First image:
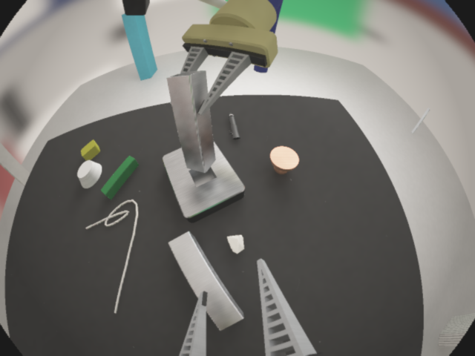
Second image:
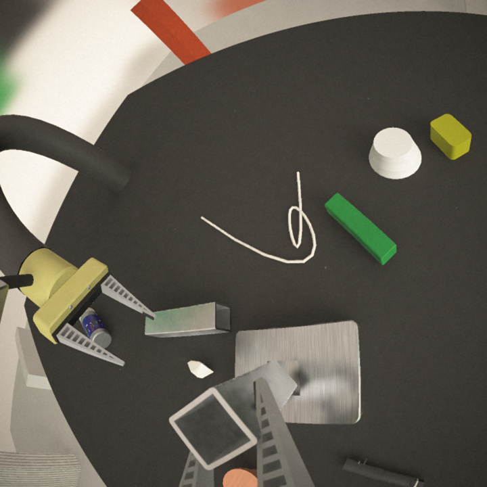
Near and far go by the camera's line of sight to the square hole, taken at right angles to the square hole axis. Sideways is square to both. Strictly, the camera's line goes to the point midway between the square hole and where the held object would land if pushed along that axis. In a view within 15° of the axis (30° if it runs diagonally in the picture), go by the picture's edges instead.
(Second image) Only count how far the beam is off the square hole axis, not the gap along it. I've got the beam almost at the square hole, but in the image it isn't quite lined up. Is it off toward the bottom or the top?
bottom
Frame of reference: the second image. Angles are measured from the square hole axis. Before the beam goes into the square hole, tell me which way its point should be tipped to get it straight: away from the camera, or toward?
Toward
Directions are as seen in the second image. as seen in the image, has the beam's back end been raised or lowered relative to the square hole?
it's been lowered.
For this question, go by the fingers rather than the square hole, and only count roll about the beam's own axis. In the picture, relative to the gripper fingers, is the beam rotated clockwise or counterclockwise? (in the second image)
It's rotated counterclockwise.
